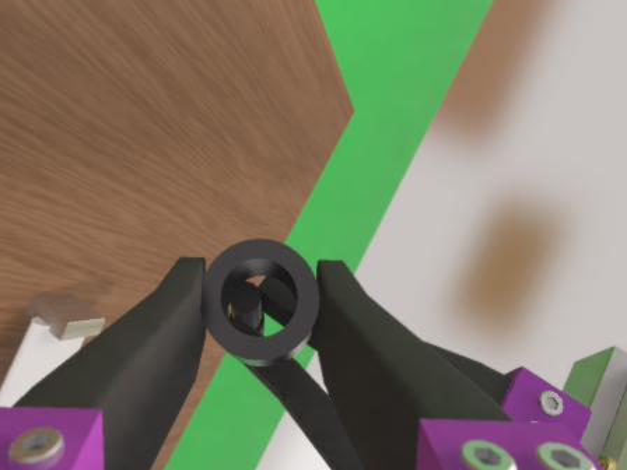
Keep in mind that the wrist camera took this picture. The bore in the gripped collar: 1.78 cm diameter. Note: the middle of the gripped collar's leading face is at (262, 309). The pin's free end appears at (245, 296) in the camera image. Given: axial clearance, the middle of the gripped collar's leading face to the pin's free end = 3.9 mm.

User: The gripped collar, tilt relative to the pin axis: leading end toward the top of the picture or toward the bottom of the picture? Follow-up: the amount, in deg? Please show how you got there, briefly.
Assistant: Leading end at (262, 309)
10 mm back along its center line: (260, 302)
If it were straight, that would be at (262, 299)
The difference has a component of 2.5 px toward the bottom of the picture
At about 4.12 px/mm, that's 2.5 / 4.12 = 0.6 mm
Its rear end leans asin(0.6 / 10) = 3° that way, so its leading end points toward the top of the picture
So: 3° up

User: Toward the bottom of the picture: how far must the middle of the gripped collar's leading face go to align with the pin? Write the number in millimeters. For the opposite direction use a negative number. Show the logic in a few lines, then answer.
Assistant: Leading end at (262, 309), pin at (245, 296)
Gap along the axis ≈ 3.9 mm
Pushed straight on, it lands at (262, 313)
Its miss has a component of 16.5 px toward the bottom of the picture
Scale that way ≈ 3.74 px/mm
Offset = 16.5 / 3.74 = 4.4 mm
So: -4.4

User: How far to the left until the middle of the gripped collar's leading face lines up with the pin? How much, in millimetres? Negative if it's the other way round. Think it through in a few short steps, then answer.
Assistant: Leading end at (262, 309), pin at (245, 296)
Gap along the axis ≈ 3.9 mm
Pushed straight on, it lands at (262, 313)
Its miss has a component of 17.4 px to the right
Scale that way ≈ 3.71 px/mm
Offset = 17.4 / 3.71 = 4.7 mm
So: 4.7
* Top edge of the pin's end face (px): (245, 281)
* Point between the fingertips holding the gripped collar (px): (260, 299)
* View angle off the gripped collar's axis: 10°
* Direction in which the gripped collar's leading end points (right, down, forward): [0.08, 0.44, 0.89]
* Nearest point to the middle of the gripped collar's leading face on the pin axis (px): (244, 293)
